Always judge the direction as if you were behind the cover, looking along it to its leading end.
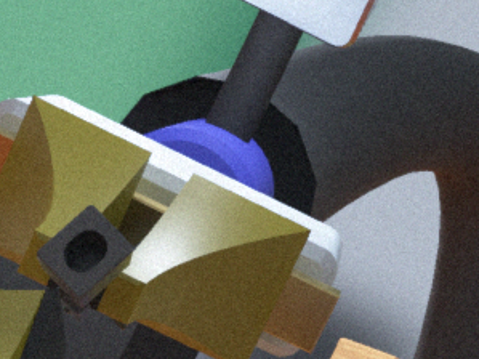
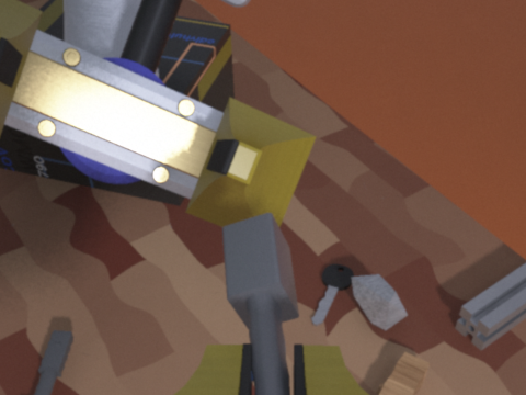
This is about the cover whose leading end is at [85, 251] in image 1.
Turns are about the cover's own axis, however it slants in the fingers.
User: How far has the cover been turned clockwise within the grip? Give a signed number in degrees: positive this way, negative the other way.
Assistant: -20
